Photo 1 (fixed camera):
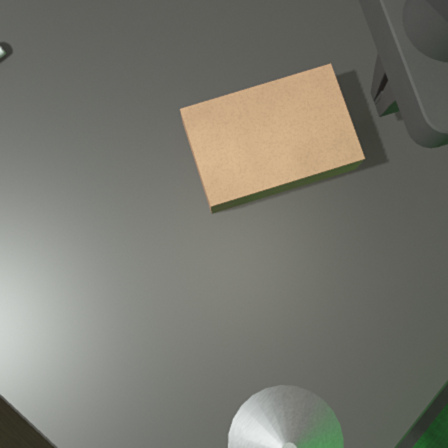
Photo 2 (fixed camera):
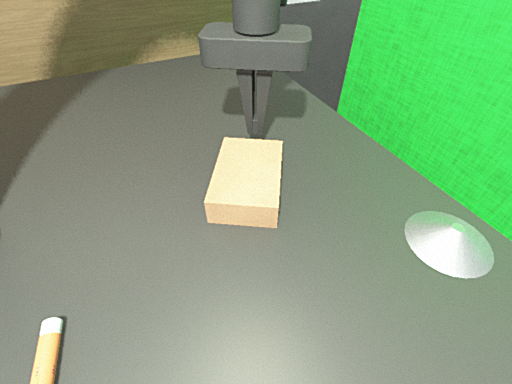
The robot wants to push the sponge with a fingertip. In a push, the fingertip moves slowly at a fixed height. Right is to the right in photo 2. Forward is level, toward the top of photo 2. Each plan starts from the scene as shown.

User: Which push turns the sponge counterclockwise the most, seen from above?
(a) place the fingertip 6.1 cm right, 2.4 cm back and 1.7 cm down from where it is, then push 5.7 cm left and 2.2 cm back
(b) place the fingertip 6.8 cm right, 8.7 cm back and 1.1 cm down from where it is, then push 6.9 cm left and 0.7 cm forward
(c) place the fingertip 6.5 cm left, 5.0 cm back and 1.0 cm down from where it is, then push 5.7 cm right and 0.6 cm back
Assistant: (a)

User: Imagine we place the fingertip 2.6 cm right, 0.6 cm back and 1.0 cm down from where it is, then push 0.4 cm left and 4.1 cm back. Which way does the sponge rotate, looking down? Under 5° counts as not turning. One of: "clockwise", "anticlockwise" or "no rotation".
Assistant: clockwise

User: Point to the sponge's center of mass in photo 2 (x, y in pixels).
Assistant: (248, 178)
